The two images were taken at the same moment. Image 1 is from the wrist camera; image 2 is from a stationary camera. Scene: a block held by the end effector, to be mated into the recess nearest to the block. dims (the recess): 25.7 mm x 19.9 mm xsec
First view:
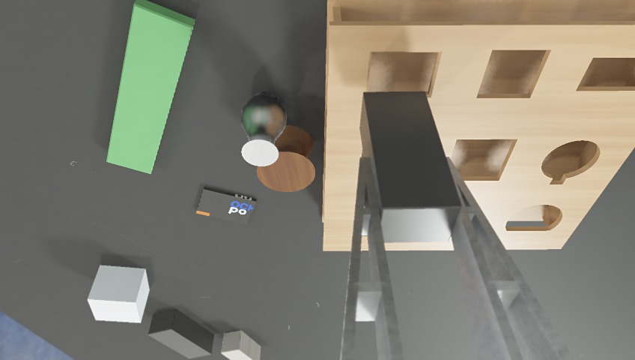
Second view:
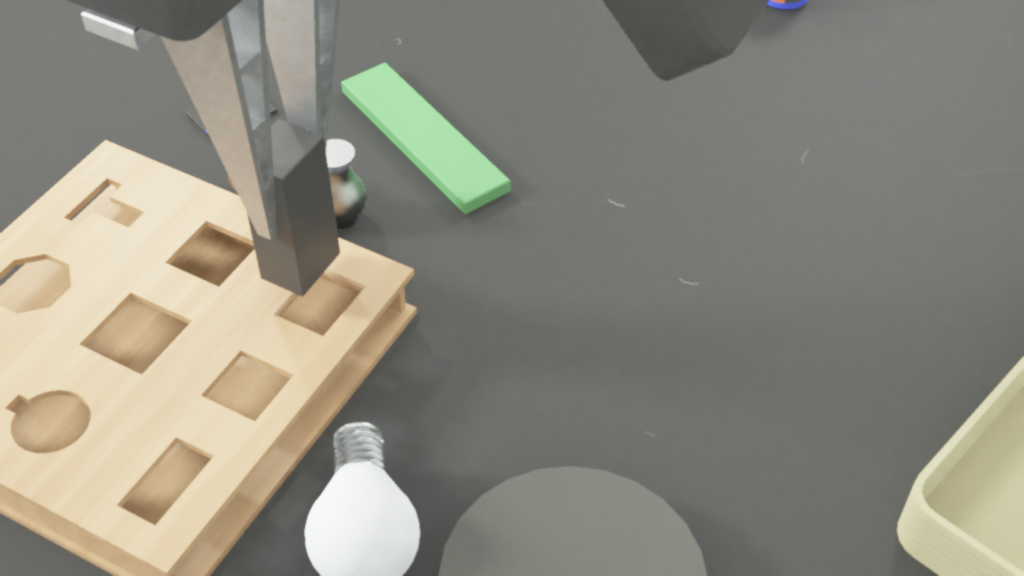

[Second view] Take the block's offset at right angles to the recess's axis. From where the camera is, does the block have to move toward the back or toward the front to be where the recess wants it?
front
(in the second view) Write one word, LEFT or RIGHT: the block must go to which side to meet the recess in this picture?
RIGHT
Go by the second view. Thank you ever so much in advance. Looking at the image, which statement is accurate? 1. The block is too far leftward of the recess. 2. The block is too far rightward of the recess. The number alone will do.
1
